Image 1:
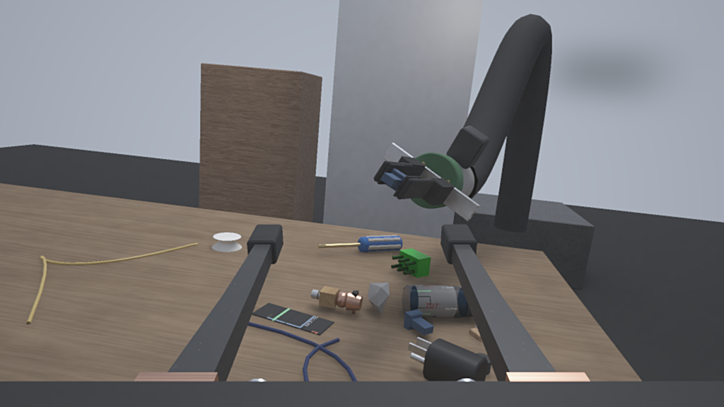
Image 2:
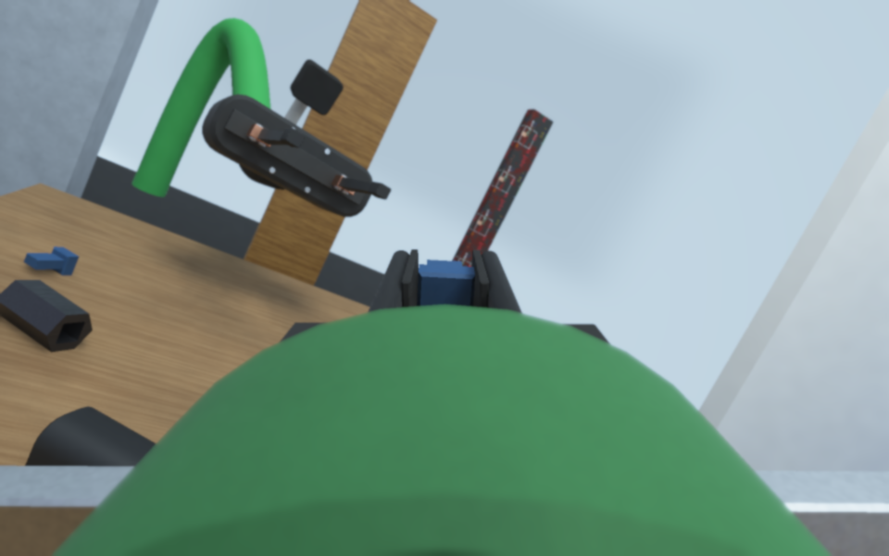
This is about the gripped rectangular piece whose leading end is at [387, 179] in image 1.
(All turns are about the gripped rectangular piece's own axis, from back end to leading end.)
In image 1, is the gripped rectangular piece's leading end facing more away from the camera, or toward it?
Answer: Toward
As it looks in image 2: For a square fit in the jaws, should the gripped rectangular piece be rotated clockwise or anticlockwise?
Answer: Anticlockwise
